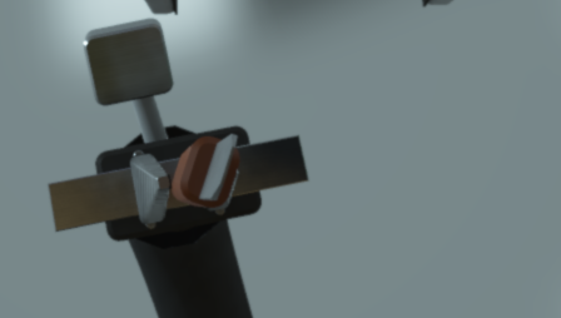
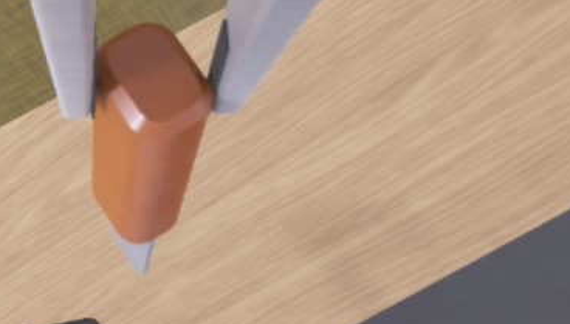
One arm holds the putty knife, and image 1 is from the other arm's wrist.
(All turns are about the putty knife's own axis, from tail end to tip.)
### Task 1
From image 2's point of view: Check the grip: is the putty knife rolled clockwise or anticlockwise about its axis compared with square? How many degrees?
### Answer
Anticlockwise, 30°
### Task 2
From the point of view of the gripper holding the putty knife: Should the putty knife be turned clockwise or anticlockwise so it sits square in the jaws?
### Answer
Clockwise
